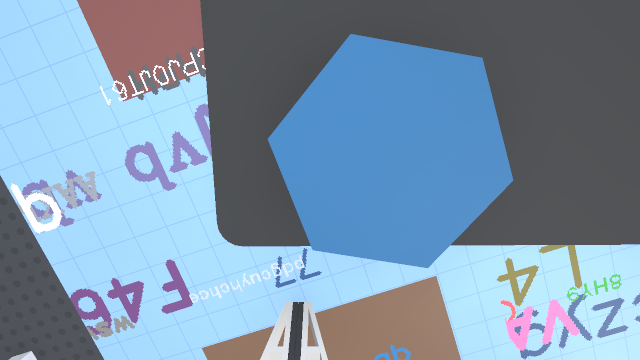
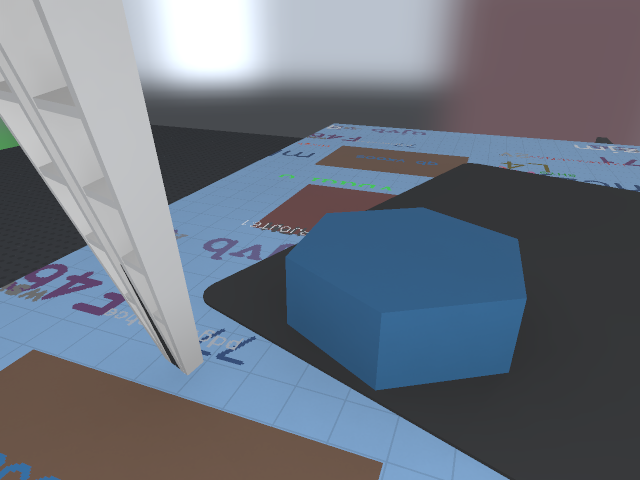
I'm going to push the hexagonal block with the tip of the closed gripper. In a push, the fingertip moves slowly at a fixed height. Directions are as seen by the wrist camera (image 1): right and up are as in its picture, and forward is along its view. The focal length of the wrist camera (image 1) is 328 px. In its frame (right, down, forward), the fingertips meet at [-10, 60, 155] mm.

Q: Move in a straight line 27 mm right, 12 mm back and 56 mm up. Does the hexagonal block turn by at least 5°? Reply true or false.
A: false

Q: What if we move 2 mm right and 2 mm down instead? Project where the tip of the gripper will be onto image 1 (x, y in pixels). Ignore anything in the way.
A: [303, 309]

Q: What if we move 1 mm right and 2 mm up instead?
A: [301, 302]
